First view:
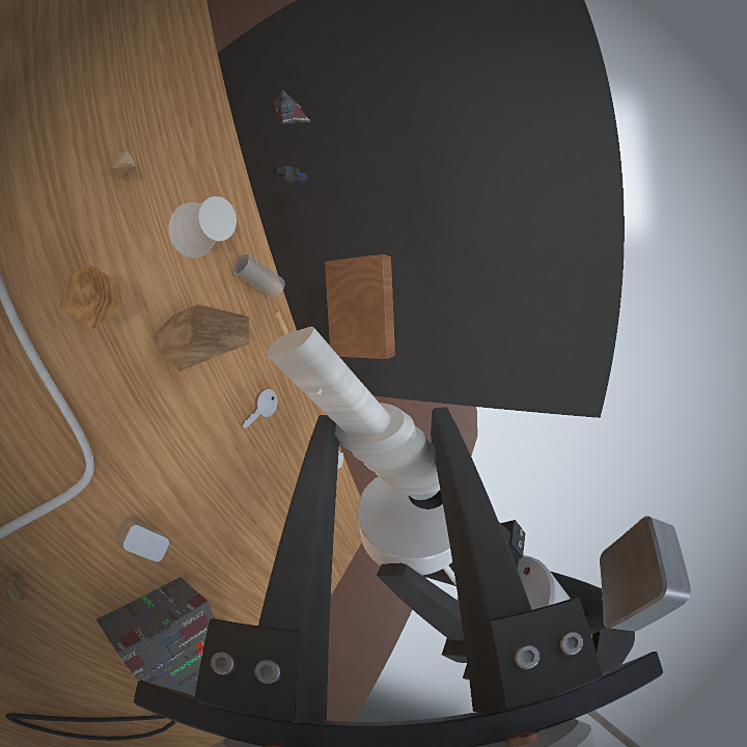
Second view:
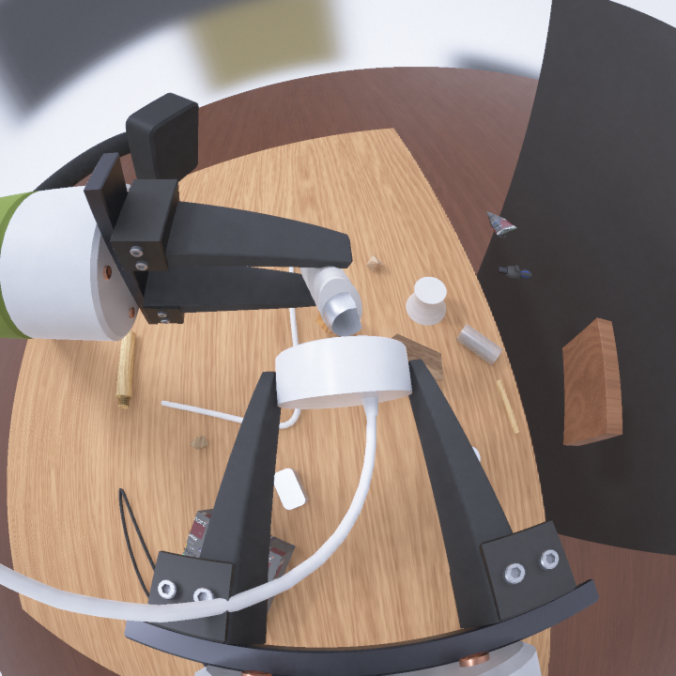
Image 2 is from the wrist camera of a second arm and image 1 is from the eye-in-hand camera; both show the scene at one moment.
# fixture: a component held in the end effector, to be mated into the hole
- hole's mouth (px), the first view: [427, 493]
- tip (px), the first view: [426, 483]
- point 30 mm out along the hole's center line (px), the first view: [431, 441]
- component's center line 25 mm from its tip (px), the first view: [392, 450]
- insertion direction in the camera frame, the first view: [0.07, 0.84, 0.54]
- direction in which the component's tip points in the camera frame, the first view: [0.53, 0.65, 0.54]
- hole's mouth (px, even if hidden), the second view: [364, 352]
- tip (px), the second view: [349, 322]
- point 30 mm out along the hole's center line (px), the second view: [355, 275]
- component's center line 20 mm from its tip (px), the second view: [331, 290]
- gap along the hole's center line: 11.3 mm
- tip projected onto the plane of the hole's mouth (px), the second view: [352, 353]
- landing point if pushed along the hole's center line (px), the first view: [424, 500]
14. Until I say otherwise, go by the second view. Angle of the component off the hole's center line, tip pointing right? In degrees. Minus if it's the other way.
17
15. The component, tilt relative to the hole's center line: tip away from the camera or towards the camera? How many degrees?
24 degrees towards
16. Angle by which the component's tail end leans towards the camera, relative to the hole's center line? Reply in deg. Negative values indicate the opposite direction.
-24
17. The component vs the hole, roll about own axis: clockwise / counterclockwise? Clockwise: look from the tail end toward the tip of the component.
clockwise
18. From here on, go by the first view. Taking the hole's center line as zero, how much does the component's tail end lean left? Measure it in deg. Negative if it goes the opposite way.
27
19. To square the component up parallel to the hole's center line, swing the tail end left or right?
right
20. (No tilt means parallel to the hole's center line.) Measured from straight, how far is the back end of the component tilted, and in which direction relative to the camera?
12°, toward the camera
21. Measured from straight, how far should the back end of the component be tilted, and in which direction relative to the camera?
12°, away from the camera
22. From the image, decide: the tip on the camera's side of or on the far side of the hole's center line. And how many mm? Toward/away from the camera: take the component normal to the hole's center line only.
4.0 mm to the camera's side
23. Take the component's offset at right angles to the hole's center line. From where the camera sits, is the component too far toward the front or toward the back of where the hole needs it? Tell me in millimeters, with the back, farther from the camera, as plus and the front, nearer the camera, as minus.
-4.0 mm
